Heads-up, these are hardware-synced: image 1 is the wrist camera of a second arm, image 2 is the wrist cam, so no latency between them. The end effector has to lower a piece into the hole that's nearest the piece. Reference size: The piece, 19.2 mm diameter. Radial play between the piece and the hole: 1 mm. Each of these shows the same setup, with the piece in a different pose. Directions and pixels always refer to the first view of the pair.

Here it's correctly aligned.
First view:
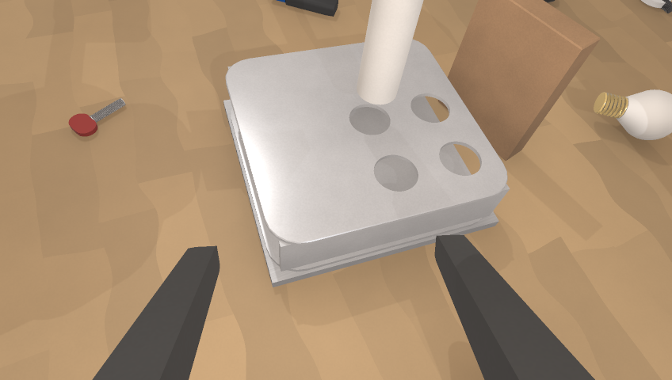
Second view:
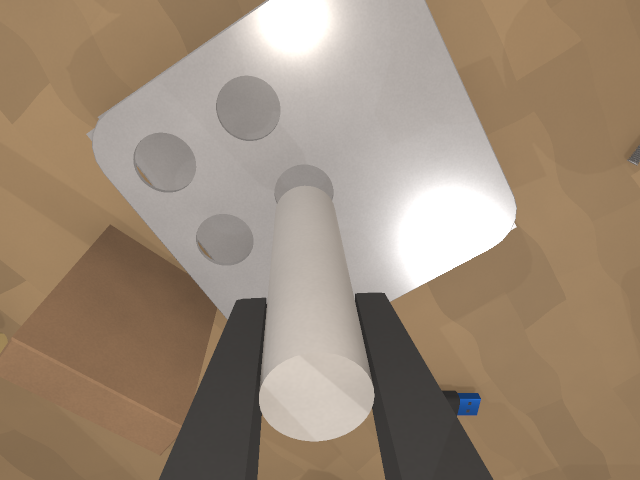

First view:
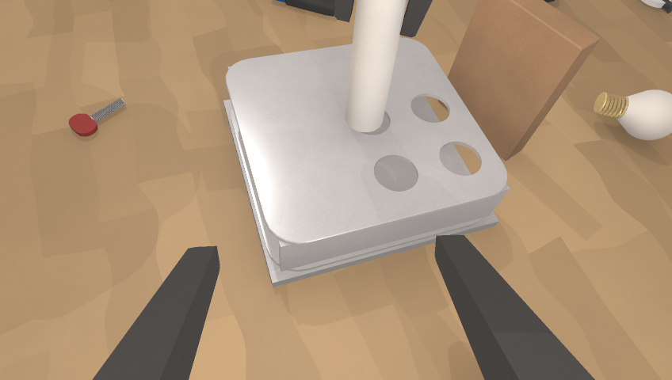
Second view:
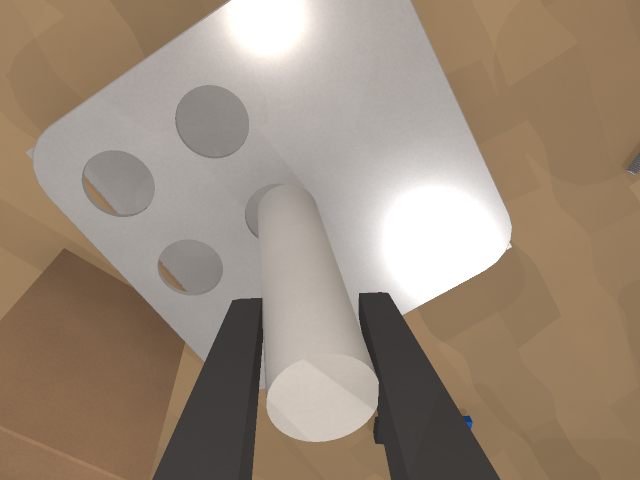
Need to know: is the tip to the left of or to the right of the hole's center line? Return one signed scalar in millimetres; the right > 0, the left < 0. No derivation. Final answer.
-3

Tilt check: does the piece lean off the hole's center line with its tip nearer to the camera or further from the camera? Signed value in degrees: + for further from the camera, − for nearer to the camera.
-0.4

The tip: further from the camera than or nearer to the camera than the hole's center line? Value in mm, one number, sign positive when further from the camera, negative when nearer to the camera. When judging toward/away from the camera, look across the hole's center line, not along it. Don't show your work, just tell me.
-1

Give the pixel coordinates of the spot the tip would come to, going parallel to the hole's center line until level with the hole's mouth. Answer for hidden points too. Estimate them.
(363, 118)

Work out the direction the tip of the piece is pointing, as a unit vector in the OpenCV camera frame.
[-0.05, 0.57, 0.82]
